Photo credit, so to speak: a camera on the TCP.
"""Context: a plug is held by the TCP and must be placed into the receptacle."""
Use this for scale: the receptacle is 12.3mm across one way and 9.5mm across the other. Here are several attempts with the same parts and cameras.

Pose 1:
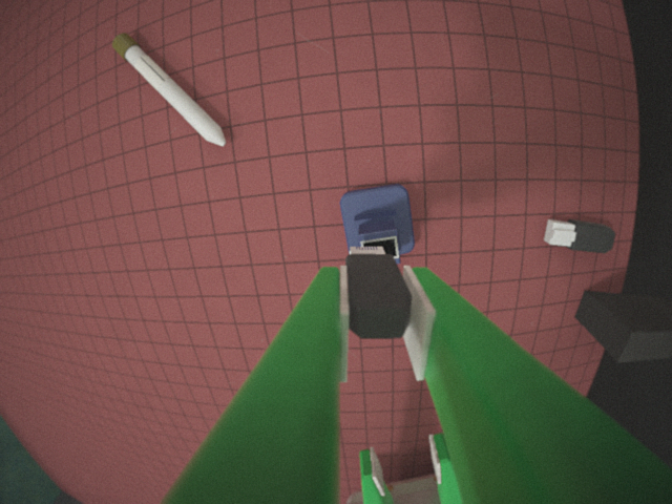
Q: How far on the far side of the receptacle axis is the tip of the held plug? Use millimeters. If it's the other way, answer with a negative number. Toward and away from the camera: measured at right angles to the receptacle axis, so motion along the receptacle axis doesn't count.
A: -1.2
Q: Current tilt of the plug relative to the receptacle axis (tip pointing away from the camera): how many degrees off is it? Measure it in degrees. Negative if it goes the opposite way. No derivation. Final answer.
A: 1
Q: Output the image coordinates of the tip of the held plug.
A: [365, 255]
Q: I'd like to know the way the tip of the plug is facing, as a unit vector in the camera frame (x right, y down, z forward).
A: [0.01, -0.31, 0.95]

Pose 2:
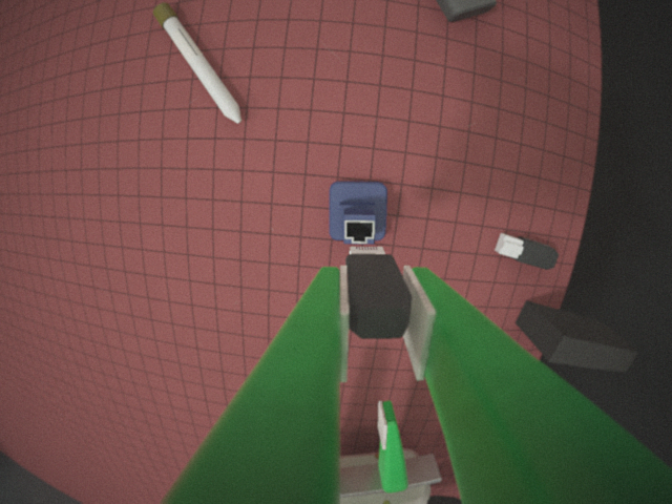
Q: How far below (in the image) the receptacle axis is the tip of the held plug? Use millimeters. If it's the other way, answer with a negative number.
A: 0.0
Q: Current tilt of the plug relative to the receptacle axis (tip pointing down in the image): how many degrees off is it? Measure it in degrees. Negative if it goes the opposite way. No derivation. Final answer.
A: 0
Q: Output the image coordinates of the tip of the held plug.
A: [365, 255]
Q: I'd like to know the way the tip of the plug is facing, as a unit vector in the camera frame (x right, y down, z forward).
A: [0.01, -0.31, 0.95]

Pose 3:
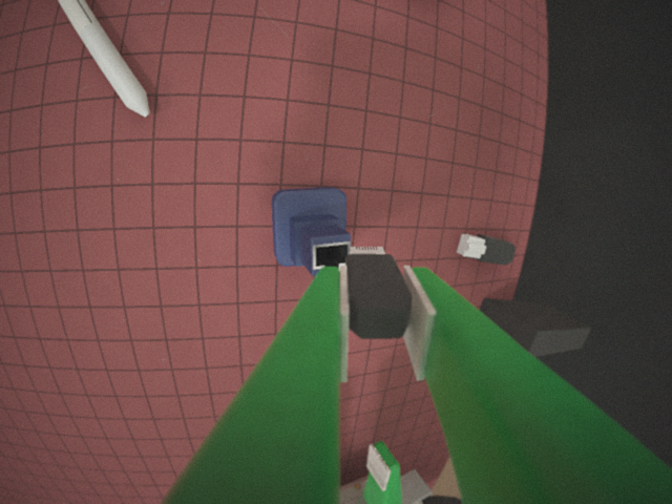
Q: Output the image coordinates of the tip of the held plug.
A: [365, 255]
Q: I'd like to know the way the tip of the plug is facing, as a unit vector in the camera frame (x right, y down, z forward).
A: [0.01, -0.31, 0.95]

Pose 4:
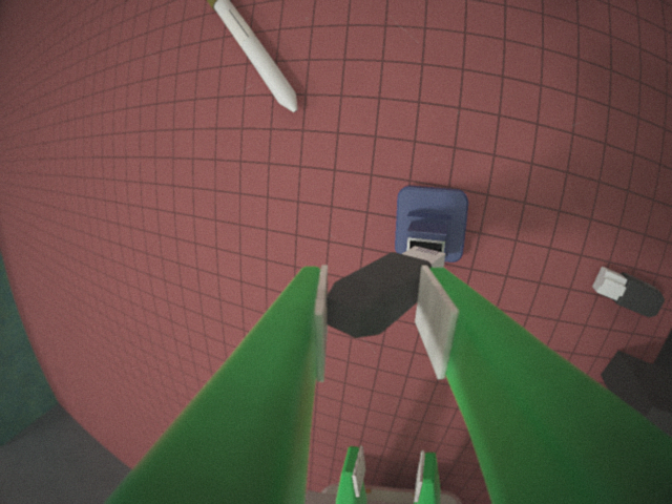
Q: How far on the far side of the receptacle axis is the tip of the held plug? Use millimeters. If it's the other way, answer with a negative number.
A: -0.2
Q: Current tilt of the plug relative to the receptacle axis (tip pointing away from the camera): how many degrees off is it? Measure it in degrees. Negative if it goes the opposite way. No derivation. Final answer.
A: -3
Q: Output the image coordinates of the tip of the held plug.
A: [429, 258]
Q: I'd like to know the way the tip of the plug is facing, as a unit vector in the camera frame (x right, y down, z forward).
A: [0.64, -0.27, 0.72]

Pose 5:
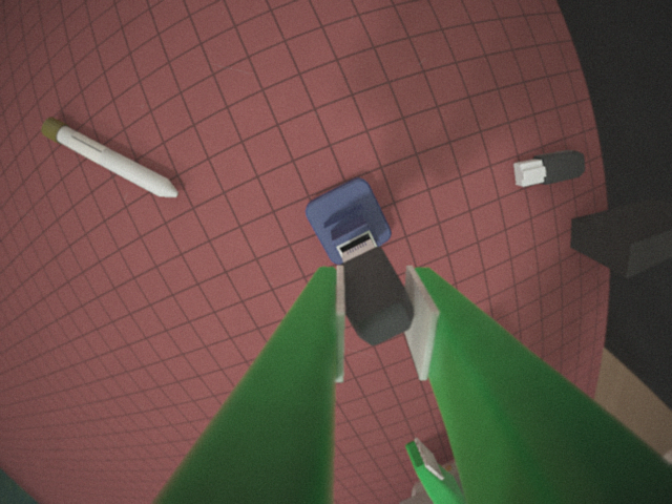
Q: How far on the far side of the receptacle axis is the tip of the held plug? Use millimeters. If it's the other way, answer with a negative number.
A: -0.3
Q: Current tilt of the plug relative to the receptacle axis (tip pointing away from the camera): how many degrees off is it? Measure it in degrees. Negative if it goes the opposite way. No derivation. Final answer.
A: 0
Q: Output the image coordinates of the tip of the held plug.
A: [360, 253]
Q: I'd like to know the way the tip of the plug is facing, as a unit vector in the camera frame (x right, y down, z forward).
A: [-0.05, -0.32, 0.95]

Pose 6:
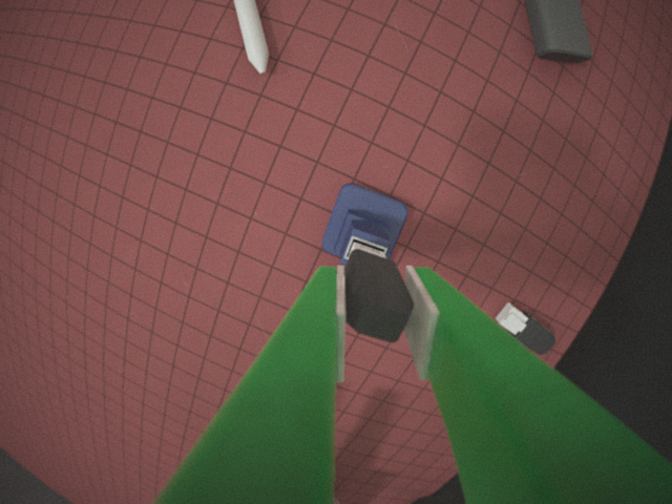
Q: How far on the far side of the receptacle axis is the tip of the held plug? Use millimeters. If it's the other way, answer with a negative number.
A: 0.2
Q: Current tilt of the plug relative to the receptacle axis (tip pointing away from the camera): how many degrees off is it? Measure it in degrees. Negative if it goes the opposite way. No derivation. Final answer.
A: 0
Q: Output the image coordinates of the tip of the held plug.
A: [365, 255]
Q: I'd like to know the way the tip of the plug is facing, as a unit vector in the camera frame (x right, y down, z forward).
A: [0.01, -0.31, 0.95]

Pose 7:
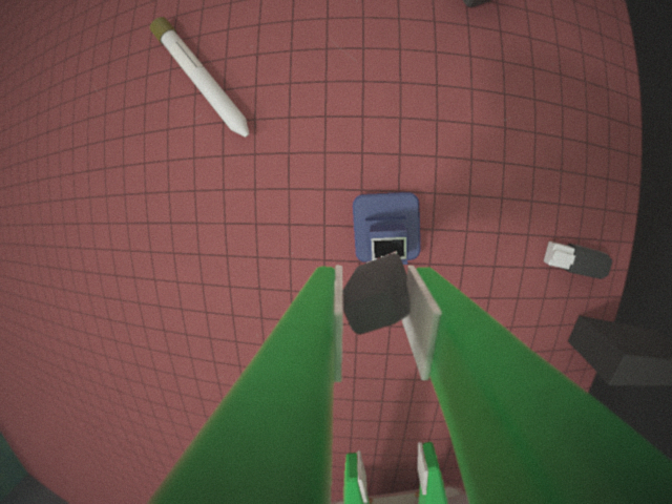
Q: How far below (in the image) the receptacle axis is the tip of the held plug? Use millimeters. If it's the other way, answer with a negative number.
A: 3.1
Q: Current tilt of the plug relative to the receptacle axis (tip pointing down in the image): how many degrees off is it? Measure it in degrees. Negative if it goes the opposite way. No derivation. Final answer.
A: 4
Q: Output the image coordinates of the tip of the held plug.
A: [384, 265]
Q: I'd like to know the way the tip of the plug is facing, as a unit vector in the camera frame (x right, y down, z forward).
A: [0.20, -0.18, 0.96]

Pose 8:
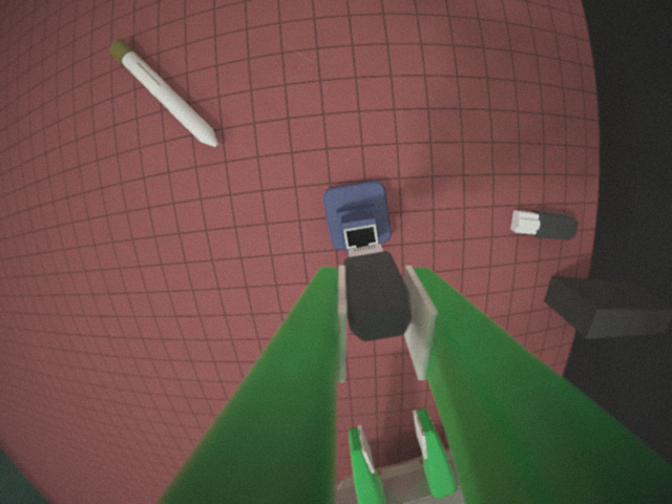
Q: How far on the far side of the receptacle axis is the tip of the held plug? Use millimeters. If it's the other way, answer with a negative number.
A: 0.1
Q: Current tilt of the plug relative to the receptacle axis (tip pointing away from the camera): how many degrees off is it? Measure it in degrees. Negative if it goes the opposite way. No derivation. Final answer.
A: 0
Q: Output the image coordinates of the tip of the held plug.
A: [365, 255]
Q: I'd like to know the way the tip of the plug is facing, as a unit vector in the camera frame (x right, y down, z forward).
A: [0.01, -0.31, 0.95]
